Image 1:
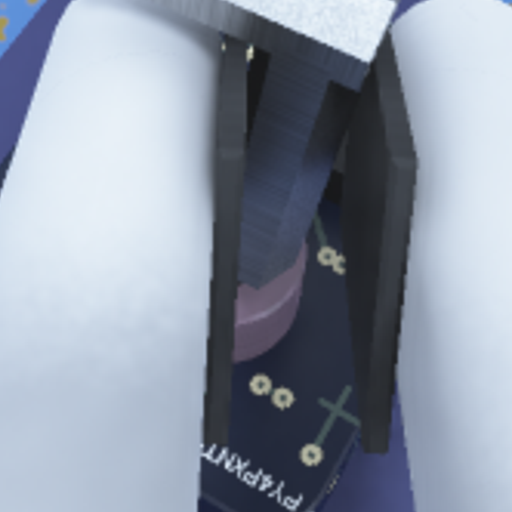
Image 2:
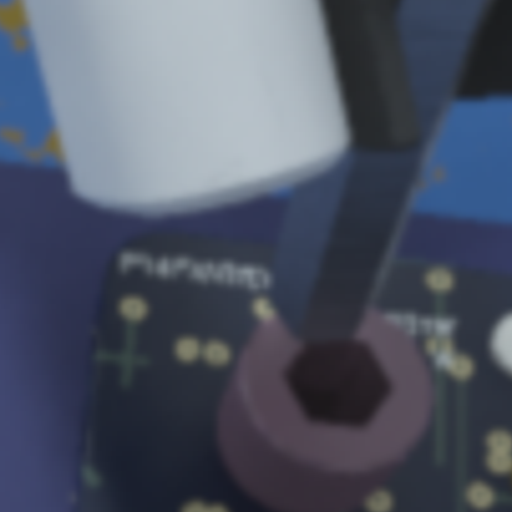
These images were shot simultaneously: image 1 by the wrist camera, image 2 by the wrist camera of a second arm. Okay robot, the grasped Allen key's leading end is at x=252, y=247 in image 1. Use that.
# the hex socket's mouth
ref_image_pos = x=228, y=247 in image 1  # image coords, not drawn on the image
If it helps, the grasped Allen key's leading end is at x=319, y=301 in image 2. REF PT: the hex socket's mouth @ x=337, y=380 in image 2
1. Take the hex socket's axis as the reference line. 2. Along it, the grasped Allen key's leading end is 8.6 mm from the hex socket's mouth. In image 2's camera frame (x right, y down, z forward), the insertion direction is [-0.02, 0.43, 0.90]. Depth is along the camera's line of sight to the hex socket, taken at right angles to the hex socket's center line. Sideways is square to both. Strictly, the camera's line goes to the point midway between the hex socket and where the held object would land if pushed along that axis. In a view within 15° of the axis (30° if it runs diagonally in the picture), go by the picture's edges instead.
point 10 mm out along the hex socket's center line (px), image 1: x=231, y=204
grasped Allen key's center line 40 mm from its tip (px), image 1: x=315, y=42
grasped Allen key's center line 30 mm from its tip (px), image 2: x=399, y=50
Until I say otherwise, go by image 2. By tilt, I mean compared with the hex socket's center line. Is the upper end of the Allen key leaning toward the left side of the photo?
Yes
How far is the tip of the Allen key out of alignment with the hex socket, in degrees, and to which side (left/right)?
4 degrees, right
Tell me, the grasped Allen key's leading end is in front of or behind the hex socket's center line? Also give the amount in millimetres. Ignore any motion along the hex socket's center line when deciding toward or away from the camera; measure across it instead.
behind, 0.6 mm
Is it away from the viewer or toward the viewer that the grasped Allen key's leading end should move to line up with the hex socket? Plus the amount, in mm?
toward, 0.6 mm
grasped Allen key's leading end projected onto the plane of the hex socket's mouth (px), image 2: x=294, y=351
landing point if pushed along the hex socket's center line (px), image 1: x=248, y=283
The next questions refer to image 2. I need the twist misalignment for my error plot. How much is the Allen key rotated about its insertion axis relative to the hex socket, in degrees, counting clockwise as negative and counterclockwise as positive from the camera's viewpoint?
7°
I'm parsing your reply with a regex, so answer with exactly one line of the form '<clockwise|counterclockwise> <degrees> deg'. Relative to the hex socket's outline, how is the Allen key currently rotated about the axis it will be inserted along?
counterclockwise 7 deg
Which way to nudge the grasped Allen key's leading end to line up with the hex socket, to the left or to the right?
right
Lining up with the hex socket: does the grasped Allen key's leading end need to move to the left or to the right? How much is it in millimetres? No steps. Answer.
right, 4.1 mm
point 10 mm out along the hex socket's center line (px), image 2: x=370, y=323
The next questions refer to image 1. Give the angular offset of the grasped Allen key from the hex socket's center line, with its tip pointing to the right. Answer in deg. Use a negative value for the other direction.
-4
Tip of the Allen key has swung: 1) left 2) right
1
